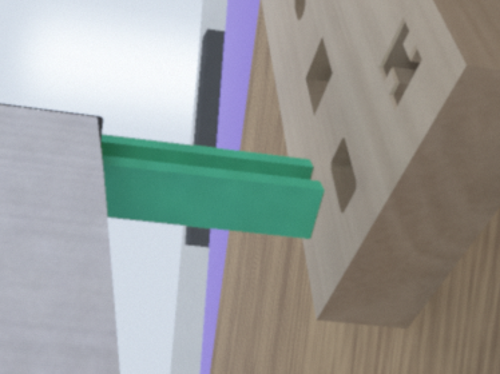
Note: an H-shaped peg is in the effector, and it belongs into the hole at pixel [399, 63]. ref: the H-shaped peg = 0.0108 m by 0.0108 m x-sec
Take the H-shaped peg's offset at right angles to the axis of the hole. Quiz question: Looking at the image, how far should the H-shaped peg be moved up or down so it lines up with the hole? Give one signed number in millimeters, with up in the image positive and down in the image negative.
+26.6 mm

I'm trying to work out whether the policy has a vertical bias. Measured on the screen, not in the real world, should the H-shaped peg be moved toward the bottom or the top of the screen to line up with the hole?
Top

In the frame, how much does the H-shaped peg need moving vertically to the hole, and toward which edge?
26.6 mm, toward the top edge

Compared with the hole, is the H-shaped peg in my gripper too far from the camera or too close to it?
It's too far from the camera.

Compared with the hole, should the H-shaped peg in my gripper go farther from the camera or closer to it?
It should go closer to the camera.

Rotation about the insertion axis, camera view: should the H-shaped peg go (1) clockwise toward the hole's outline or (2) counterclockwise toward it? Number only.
1

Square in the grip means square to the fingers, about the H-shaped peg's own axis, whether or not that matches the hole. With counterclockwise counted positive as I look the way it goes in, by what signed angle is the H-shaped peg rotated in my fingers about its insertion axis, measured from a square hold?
18°

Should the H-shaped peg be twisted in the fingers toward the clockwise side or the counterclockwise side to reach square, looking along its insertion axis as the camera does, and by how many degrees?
the clockwise side, 18 degrees
